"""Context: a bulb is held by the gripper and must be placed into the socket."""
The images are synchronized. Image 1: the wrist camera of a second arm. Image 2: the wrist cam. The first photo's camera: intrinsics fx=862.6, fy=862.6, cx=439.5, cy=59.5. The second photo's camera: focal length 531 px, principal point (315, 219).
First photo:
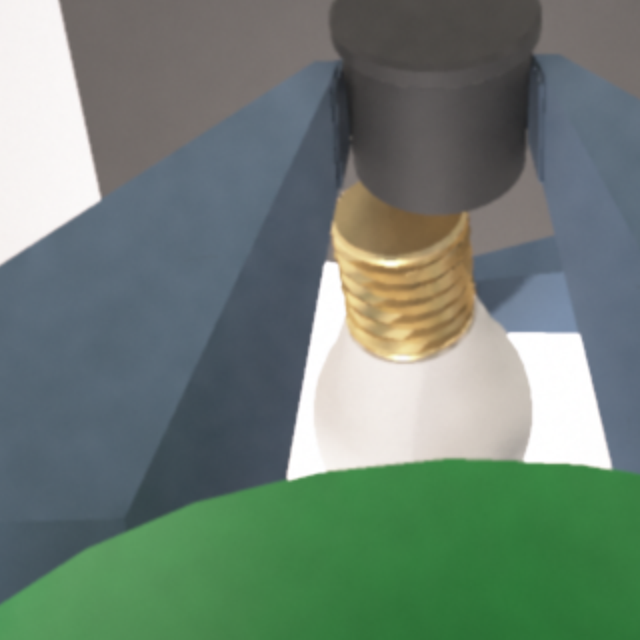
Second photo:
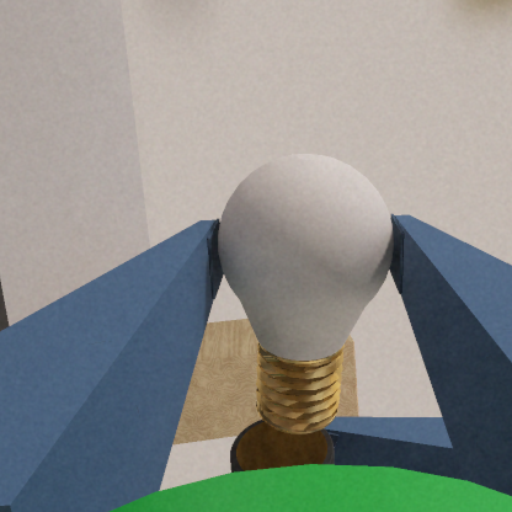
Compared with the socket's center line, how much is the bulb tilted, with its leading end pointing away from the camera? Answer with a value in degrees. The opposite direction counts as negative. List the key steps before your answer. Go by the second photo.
If it were straight, the bulb would be seen about 53° from end-on
It's seen about 50° from end-on
Its rear end leans 53 - 50 = 3° towards the camera, so its leading end points away from the camera
Final answer: +3

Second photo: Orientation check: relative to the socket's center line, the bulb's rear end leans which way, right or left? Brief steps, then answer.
Leading end at (297, 406)
50 mm back along its center line: (305, 259)
If it were straight, that would be at (292, 256)
The difference has a component of 12.3 px right
At about 3.59 px/mm, that's 12.3 / 3.59 = 3.4 mm
Its rear end leans asin(3.4 / 50) = 4° that way, so its leading end points left
Final answer: right

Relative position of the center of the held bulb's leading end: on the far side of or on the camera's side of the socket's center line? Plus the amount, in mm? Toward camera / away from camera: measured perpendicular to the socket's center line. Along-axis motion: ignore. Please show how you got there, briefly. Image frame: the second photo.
The second photo: leading end at (297, 406), socket at (282, 448)
The first photo: leading end at (398, 209), socket at (439, 154)
Let g be the gap along the axis, d the offset away from the second photo's camera, and s the offset to the right in the second photo
s ≈ 5.2 mm
In the second photo it looks 11.4 mm out along the axis: 0.76 g + 0.65 d - 0.01 s = 11.4
In the first photo it looks -7.8 mm across the axis (right is positive): -1.0 d - 0.05 s = -7.8
Solving: g = 8.6 mm, d = 7.5 mm
Final answer: far side, 7.5 mm
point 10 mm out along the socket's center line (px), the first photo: (440, 194)
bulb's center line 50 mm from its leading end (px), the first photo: (421, 390)
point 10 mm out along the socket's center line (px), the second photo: (280, 420)
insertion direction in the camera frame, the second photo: [0.02, 0.95, 0.30]
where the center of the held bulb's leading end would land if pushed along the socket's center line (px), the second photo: (298, 429)
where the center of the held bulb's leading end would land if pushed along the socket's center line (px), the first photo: (395, 174)

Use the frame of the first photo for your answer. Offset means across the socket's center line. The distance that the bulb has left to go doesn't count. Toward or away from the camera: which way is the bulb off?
Toward the camera

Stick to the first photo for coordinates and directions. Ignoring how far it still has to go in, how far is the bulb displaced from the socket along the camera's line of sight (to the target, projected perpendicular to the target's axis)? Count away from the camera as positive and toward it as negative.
-4.6 mm
